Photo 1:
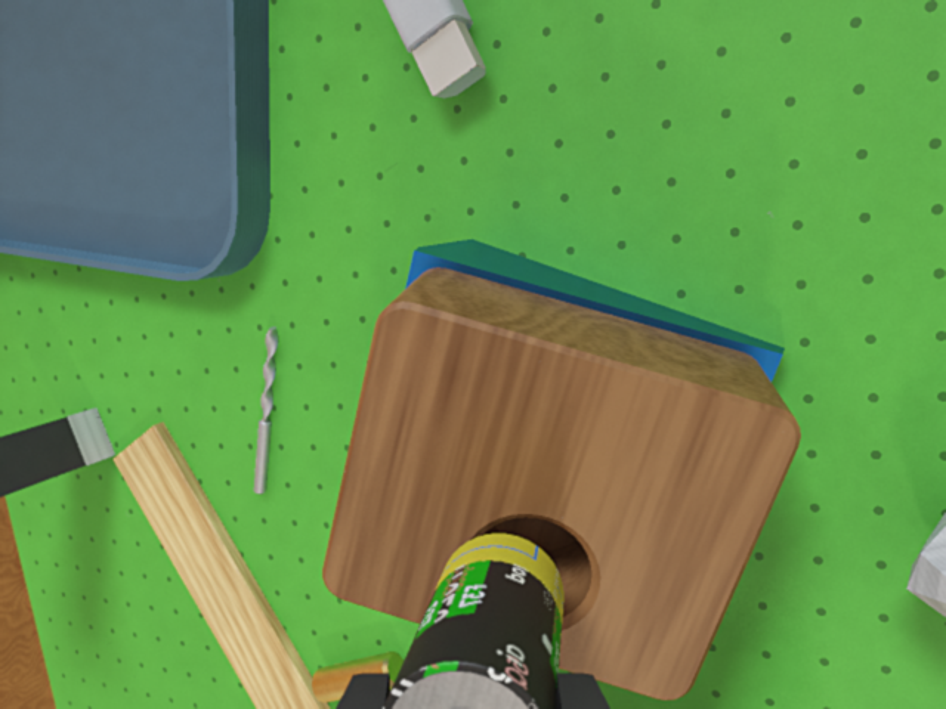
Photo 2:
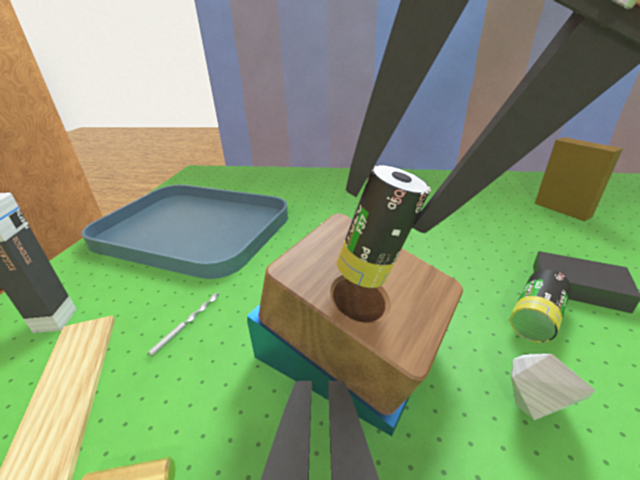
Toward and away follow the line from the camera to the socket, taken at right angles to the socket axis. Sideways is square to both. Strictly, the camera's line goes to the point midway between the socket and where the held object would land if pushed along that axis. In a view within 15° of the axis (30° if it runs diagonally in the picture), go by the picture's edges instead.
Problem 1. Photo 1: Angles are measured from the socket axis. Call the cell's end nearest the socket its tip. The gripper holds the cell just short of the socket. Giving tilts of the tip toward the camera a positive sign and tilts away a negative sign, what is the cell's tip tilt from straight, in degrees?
-9°

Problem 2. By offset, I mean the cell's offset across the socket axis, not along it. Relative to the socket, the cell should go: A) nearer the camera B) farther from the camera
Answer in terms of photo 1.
B

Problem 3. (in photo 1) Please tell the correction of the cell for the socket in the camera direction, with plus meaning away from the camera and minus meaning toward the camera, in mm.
+3.8 mm

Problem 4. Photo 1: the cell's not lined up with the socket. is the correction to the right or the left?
to the right
